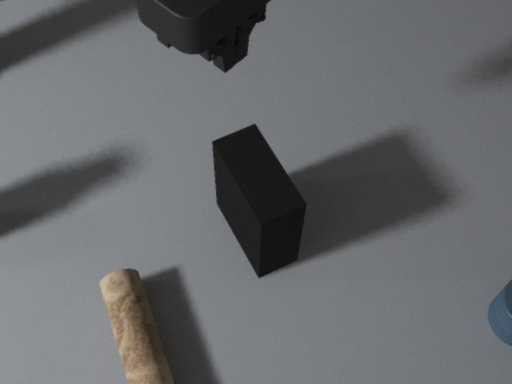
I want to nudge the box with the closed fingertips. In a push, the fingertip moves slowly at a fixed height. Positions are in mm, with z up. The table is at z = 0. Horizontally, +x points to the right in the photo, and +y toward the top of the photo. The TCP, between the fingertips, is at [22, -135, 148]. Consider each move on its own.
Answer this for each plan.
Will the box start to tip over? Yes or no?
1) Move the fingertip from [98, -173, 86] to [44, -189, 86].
Yes
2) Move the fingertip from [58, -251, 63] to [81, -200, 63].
No
